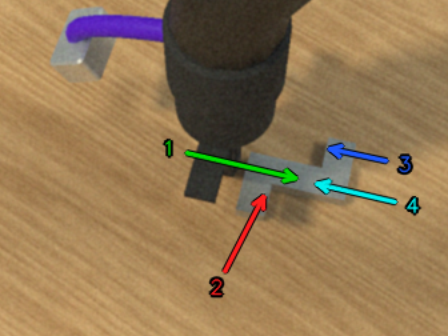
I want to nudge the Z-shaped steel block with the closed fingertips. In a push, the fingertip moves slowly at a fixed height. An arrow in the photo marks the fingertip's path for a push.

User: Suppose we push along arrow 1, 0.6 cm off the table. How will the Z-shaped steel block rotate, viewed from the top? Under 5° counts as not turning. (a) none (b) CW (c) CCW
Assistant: a
